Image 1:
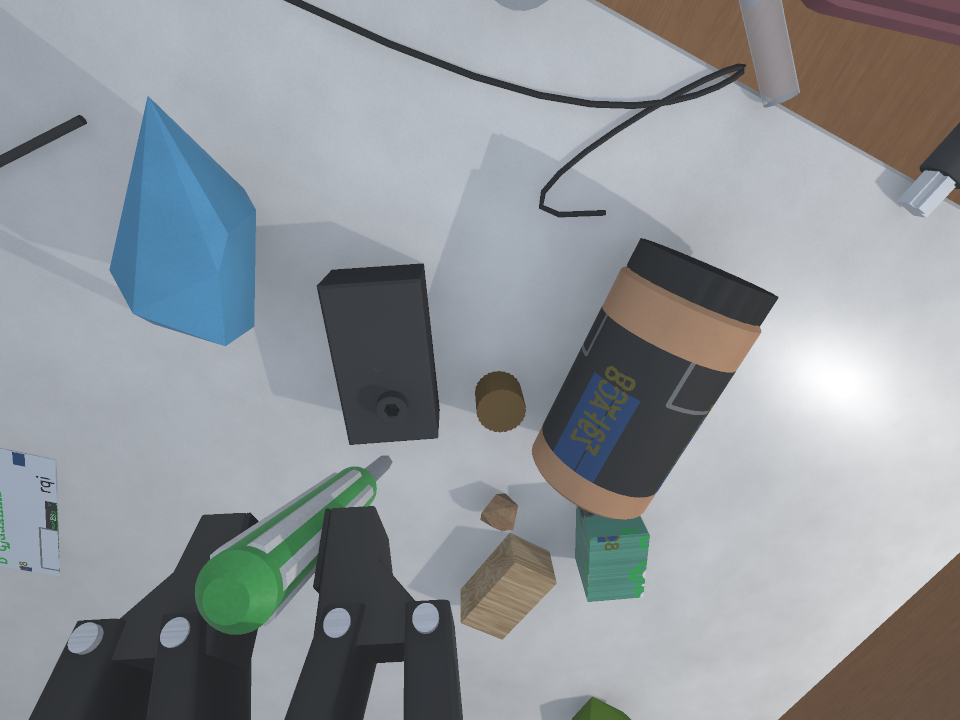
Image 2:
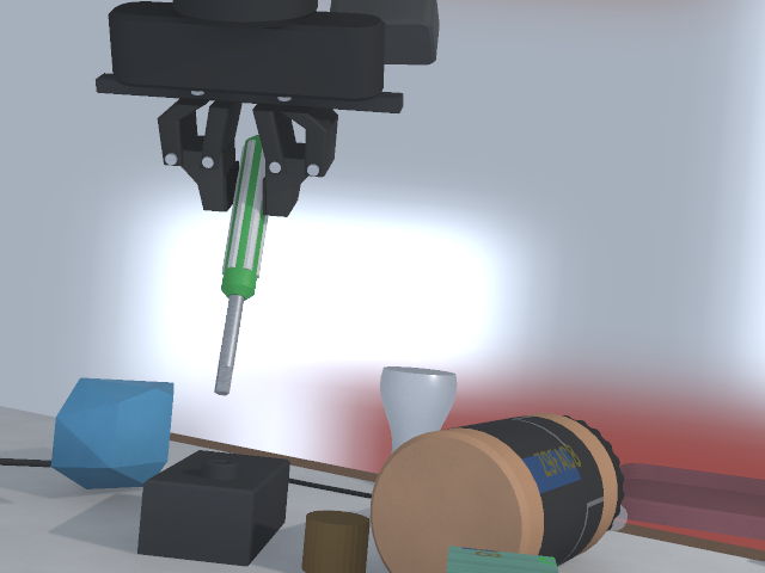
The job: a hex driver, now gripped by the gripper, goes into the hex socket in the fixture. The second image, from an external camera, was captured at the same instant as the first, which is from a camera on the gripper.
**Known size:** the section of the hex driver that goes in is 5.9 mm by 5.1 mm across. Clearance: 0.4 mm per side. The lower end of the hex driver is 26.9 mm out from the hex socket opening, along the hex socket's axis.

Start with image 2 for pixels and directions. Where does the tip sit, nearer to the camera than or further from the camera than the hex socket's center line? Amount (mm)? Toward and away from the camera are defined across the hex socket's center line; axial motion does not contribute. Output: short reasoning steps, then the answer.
Image 2: tip at (221, 393), hex socket at (220, 461)
Image 1: tip at (385, 462), hex socket at (391, 411)
Let g be the gap along the axis, d the offset away from image 2's camera, and s the offset to the right in image 2
s ≈ -1.7 mm
In image 2 it looks 25.3 mm out along the axis: 0.98 g + 0.17 d = 25.3
In image 1 it looks 19.7 mm out along the axis: 0.52 g - 0.73 d - 0.45 s = 19.7
Solving: g = 27.0 mm, d = -6.7 mm
Answer: 6.7 mm nearer
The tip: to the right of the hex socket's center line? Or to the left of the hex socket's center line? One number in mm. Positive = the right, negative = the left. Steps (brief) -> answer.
Tip at (221, 393), hex socket at (220, 461)
Gap along the axis ≈ 26.9 mm
Pushed straight in, it lands at (215, 464)
Its miss has a component of 4.4 px to the left
Scale that way ≈ 2.66 px/mm
Offset = 4.4 / 2.66 = 1.7 mm
Answer: -1.7
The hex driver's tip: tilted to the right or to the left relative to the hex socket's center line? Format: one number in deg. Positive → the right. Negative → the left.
-4
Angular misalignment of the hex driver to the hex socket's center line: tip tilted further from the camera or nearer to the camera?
Nearer
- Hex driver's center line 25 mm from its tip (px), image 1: (369, 476)
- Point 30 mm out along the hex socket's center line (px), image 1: (381, 451)
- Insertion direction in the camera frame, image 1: [-0.05, -0.42, 0.91]
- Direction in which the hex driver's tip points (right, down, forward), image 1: [0.02, 0.02, 1.00]
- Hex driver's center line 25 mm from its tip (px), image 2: (231, 332)
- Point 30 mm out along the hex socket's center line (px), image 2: (226, 383)
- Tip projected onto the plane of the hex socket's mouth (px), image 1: (393, 424)
